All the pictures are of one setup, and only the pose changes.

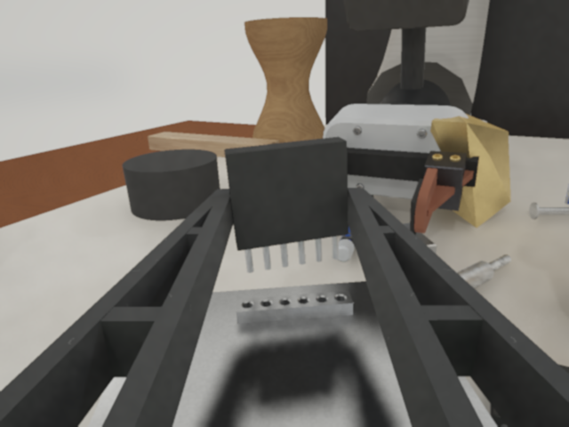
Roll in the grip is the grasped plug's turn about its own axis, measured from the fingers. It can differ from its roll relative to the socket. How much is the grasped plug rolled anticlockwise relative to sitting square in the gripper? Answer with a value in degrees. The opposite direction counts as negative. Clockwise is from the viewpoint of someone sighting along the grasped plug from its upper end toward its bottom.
12

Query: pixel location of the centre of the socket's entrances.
[294, 301]

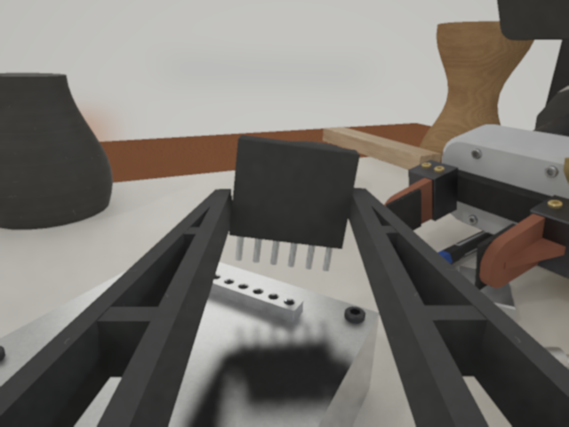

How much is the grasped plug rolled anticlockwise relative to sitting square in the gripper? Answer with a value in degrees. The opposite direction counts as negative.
0

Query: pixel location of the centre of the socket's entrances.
[250, 288]

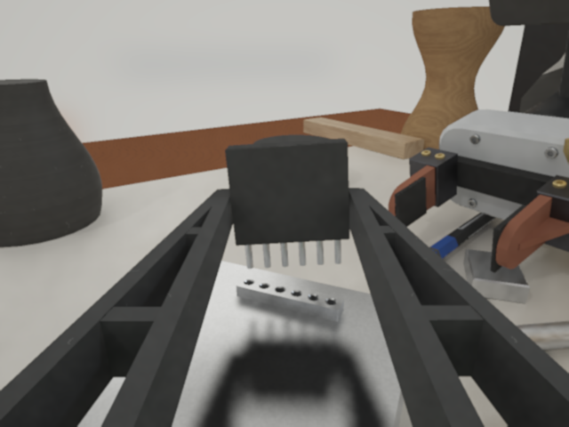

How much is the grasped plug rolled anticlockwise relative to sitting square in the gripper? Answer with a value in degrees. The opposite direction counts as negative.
0

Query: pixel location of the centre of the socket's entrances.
[288, 291]

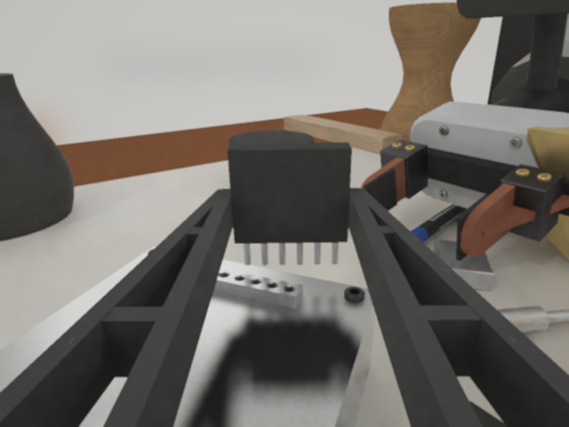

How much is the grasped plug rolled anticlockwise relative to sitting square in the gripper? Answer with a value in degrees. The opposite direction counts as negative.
0

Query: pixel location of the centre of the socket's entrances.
[247, 279]

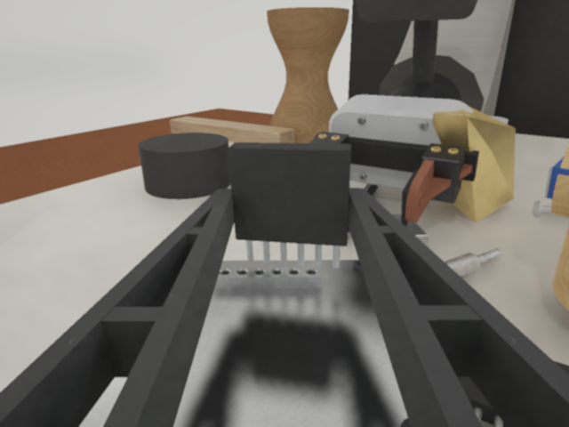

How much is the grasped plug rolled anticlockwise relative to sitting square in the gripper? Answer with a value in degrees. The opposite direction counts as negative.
-10

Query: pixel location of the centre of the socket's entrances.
[268, 271]

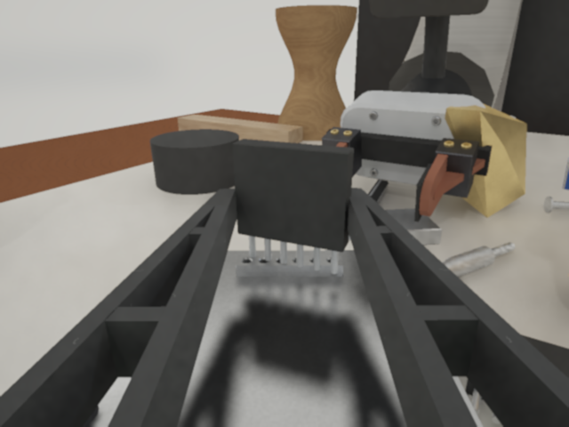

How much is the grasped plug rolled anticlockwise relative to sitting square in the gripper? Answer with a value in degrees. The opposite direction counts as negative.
-22

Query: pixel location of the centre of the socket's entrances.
[289, 260]
